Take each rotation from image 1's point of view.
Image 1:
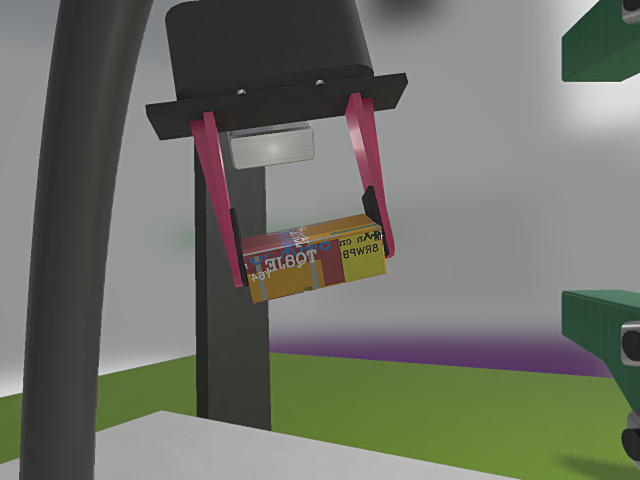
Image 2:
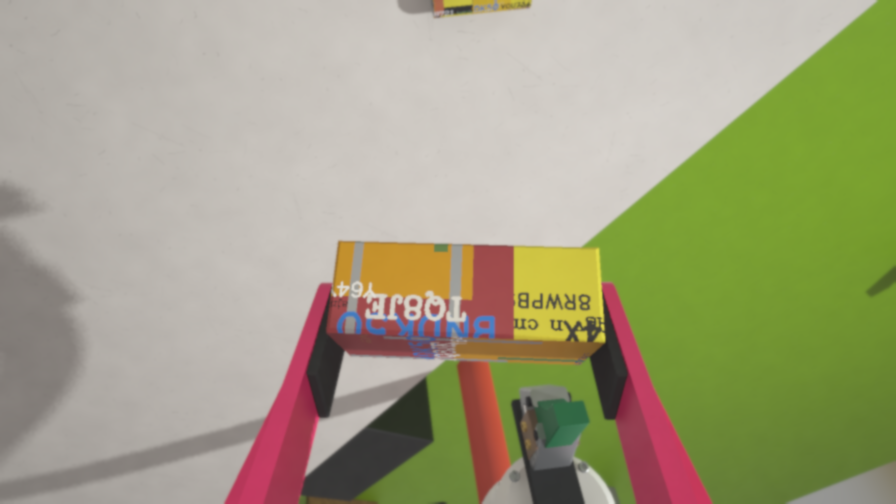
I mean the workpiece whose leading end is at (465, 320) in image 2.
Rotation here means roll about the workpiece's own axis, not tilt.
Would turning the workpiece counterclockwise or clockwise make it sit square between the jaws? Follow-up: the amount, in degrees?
clockwise, 2°

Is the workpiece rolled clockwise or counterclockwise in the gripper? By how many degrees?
counterclockwise, 2°
